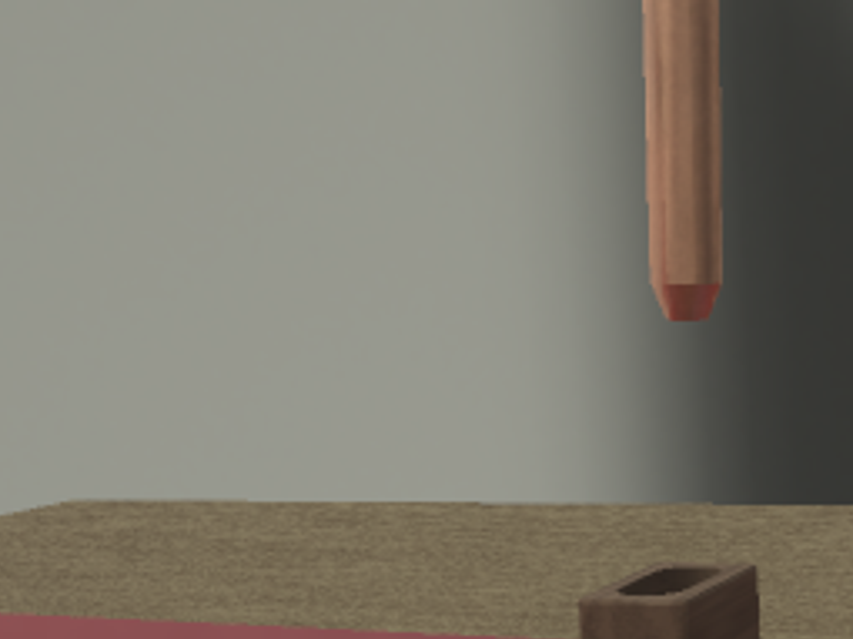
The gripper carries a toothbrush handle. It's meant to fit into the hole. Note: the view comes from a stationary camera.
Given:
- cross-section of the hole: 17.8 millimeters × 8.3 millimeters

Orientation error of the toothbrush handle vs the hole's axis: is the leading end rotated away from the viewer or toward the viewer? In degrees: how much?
1.4° away
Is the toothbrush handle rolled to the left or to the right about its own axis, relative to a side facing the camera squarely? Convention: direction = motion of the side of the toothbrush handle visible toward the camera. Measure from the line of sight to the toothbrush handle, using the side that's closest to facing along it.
Right
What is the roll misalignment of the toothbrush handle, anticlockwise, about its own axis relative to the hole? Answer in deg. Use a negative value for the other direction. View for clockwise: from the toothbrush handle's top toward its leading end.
29.0
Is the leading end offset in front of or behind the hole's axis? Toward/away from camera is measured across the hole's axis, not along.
Behind
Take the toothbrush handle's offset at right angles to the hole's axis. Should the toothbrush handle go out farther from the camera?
No
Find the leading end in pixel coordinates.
[686, 318]
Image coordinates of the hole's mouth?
[670, 580]
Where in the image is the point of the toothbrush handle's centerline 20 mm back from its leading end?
[682, 130]
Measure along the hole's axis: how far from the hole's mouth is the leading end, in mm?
28.4 mm
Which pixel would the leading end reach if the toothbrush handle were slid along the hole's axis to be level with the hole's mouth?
[698, 565]
